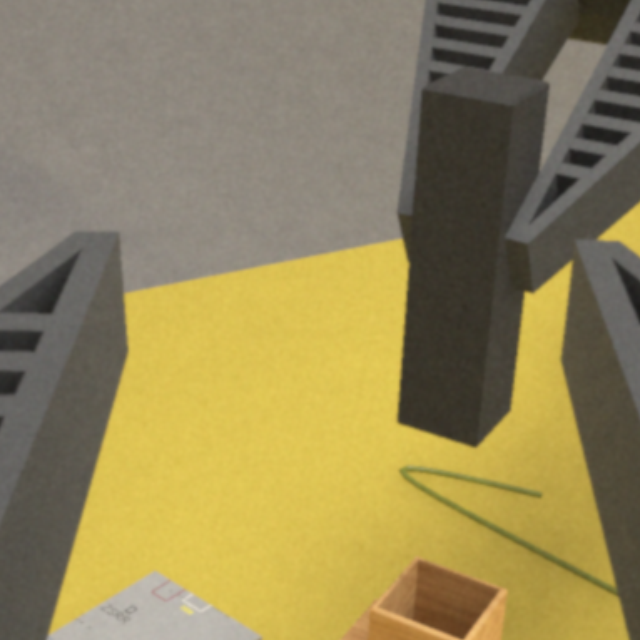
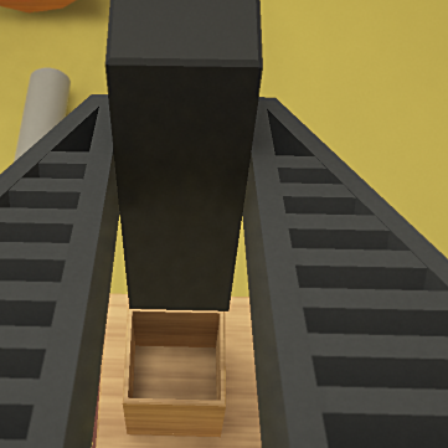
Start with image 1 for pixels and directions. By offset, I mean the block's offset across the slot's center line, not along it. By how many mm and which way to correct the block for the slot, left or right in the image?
0.7 mm right

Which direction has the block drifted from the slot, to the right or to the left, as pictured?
It has drifted to the left.

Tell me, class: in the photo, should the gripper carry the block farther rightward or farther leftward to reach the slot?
It should carry it farther rightward.
